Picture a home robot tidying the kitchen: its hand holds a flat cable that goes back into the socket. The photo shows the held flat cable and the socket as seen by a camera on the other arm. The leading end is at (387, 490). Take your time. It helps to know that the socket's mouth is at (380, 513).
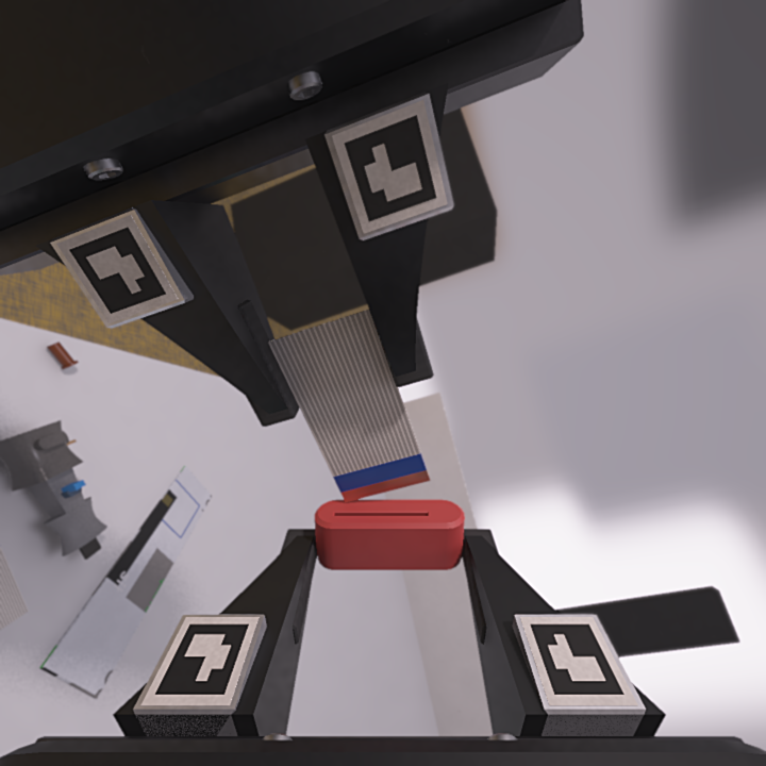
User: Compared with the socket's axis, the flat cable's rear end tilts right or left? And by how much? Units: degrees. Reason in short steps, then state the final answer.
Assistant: Leading end at (387, 490)
50 mm back along its center line: (323, 337)
If it were straight, that would be at (386, 322)
The difference has a component of 62.5 px left
At about 4.05 px/mm, that's 62.5 / 4.05 = 15.4 mm
Its rear end leans asin(15.4 / 50) = 18° that way, so its leading end points right
Answer: 18° left
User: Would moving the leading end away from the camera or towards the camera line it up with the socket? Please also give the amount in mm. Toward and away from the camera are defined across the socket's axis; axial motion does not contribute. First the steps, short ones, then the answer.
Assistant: Leading end at (387, 490), socket at (380, 513)
Gap along the axis ≈ 4.4 mm
Pushed straight in, it lands at (387, 503)
Its miss has a component of 10.3 px away from the camera
Scale that way ≈ 2.22 px/mm
Offset = 10.3 / 2.22 = 4.6 mm
Answer: 4.6 mm towards
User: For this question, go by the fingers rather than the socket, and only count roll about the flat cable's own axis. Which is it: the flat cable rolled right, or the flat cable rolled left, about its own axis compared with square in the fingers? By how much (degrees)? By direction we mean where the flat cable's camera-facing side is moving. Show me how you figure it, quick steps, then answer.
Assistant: Across its leading end, its midline runs from (346, 501) to (429, 480)
Square in the fingers, that would run from (346, 501) to (429, 480)
So it's rolled about 0°
Answer: 0°
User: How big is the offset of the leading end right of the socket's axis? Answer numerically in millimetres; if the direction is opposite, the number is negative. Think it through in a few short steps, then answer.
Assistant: Leading end at (387, 490), socket at (380, 513)
Gap along the axis ≈ 4.4 mm
Pushed straight in, it lands at (387, 503)
Its miss has a component of 6.3 px right
Scale that way ≈ 3.39 px/mm
Offset = 6.3 / 3.39 = 1.9 mm
Answer: 1.9
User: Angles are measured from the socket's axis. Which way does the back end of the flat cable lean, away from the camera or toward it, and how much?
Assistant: Toward the camera, 5 degrees.
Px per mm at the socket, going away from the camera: 2.3
